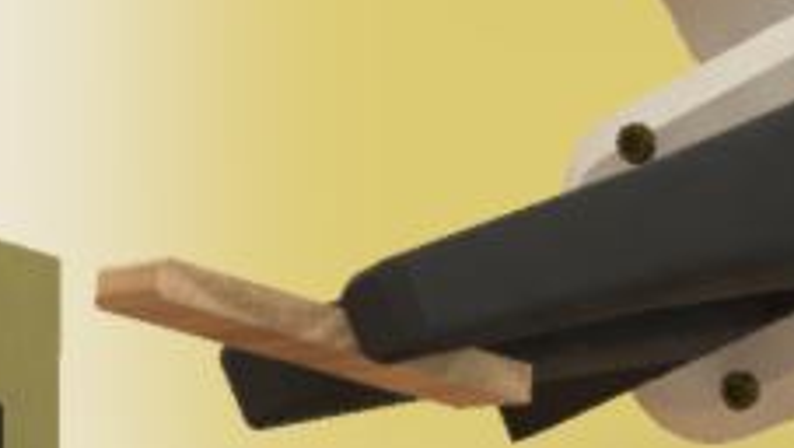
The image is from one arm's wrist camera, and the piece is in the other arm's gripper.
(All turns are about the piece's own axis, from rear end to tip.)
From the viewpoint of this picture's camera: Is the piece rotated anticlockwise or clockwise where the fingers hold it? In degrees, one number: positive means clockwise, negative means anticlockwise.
17

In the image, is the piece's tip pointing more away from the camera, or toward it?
Toward
